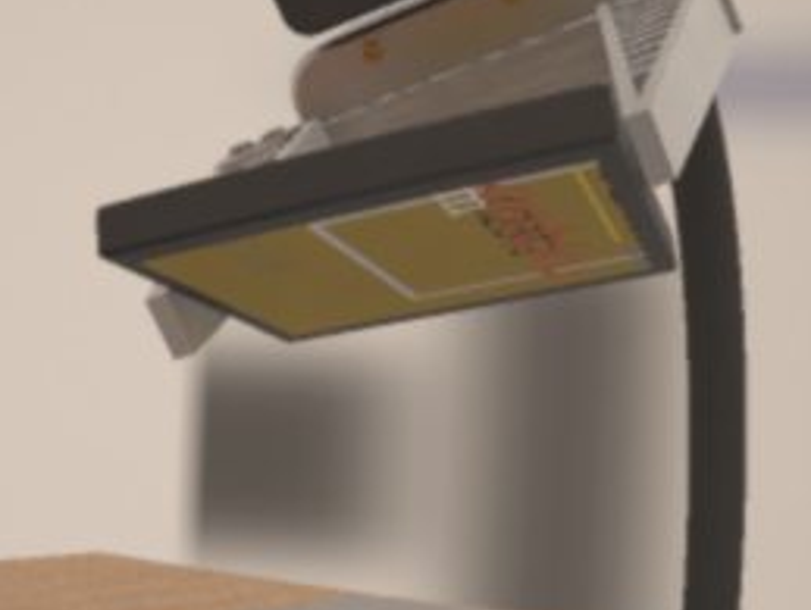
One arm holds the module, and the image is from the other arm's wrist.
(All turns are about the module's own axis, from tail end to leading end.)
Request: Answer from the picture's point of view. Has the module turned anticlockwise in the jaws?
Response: no

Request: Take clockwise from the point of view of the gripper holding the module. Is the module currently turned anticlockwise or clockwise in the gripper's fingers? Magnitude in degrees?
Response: anticlockwise, 8.5°

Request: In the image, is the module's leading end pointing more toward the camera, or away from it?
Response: toward
